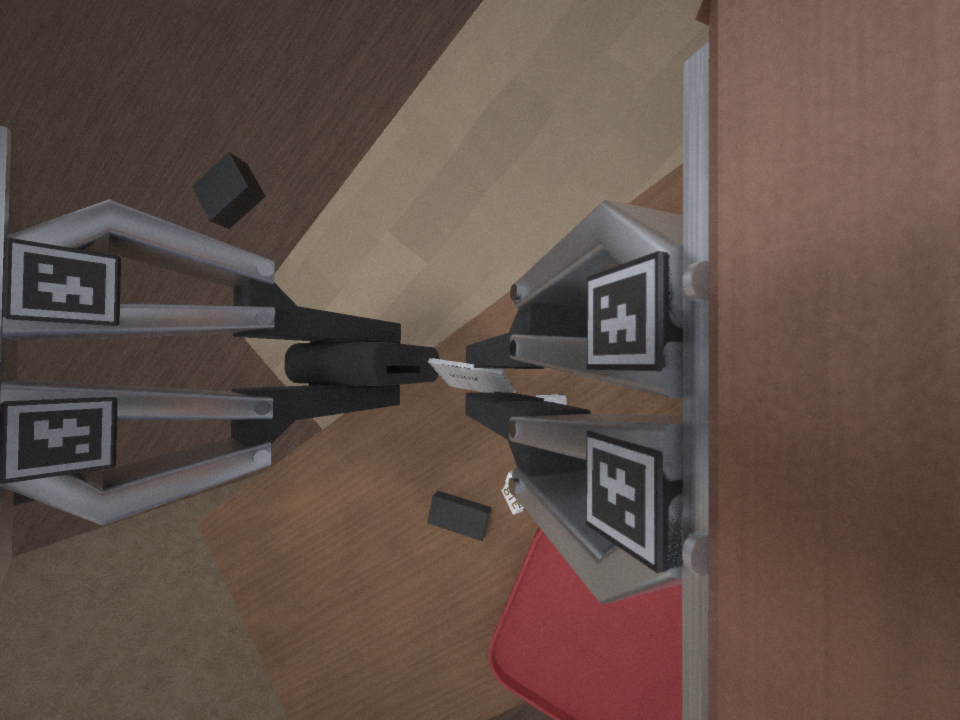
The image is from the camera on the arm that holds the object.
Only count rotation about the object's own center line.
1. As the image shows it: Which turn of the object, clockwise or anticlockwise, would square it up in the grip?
anticlockwise
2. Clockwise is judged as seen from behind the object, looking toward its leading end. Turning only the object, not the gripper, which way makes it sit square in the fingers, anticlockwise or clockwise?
anticlockwise
